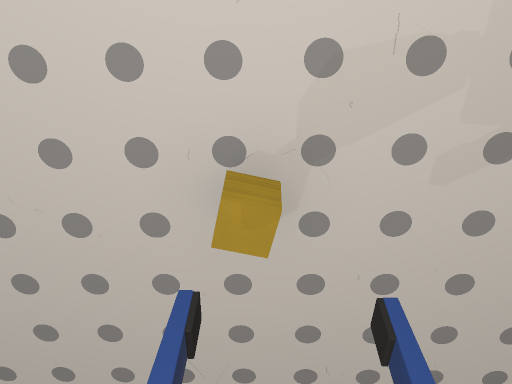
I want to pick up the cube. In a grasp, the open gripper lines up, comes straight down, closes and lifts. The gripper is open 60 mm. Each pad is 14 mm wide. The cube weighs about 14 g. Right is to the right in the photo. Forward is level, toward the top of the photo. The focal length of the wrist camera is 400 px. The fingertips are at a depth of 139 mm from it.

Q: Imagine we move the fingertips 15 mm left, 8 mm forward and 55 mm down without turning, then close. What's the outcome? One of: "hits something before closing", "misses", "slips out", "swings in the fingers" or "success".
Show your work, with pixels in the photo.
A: Open fingertips: (184, 201) and (315, 205)
Their height above the table: 6 mm
Way in: clear.
The fingers overlap it by 20 mm from their tips.
Width at the pads: 27 mm
Once gripped, the pads press on it about 5° from head-on.
Weight: about 14 g
Center of mass: (246, 213), 1 mm horizontally from the middle of where it's gripped
The pads can hold that.
Answer: success
